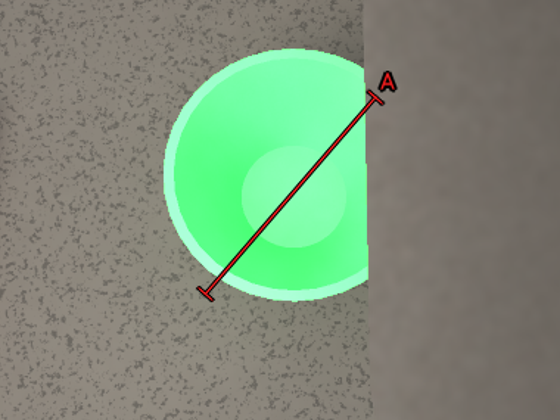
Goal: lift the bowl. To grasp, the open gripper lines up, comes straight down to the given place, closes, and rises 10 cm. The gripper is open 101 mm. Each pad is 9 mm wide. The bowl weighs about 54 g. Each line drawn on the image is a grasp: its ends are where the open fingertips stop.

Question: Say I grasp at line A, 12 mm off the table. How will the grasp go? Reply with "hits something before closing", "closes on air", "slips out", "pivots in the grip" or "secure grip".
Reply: secure grip
